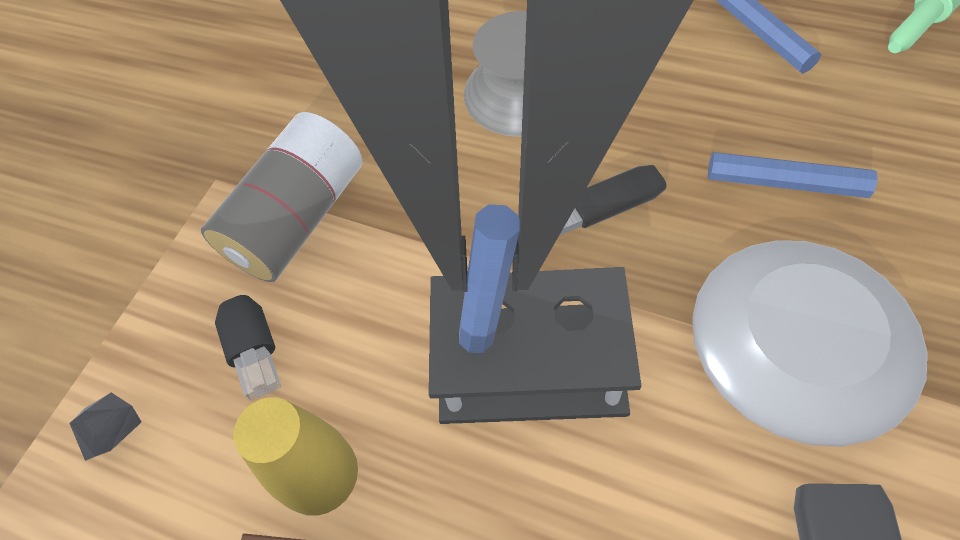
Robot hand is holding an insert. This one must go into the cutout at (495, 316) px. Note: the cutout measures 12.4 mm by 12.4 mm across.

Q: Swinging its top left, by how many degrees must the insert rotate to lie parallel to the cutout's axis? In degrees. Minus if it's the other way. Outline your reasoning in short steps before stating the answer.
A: Lower end at (475, 337)
50 mm back along its center line: (492, 248)
If it were straight, that would be at (462, 258)
The difference has a component of 31.7 px right
At about 3.9 px/mm, that's 31.7 / 3.9 = 8.1 mm
Its top leans asin(8.1 / 50) = 9° that way, so its lower end points left
Answer: +9
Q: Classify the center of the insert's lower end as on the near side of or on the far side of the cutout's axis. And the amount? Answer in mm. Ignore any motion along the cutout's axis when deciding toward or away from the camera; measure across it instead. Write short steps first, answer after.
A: Lower end at (475, 337), cutout at (495, 316)
Gap along the axis ≈ 1.1 mm
Pushed straight in, it lands at (476, 339)
Its miss has a component of 19.5 px to the near side
Scale that way ≈ 2.82 px/mm
Offset = 19.5 / 2.82 = 6.9 mm
Answer: Near side, 6.9 mm
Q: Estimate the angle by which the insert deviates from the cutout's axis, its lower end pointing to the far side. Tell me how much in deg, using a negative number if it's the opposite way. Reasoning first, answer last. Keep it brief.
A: Lower end at (475, 337)
50 mm back along its center line: (492, 248)
If it were straight, that would be at (462, 258)
The difference has a component of 7.3 px to the far side
At about 3.34 px/mm, that's 7.3 / 3.34 = 2.2 mm
Its top leans asin(2.2 / 50) = 3° that way, so its lower end points to the near side
Answer: -3
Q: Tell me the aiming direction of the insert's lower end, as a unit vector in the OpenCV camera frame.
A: [-0.09, 0.54, 0.83]
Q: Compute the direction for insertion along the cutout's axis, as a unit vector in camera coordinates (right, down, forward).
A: [0.06, 0.49, 0.87]
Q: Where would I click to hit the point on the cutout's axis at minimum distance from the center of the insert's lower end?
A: (495, 315)
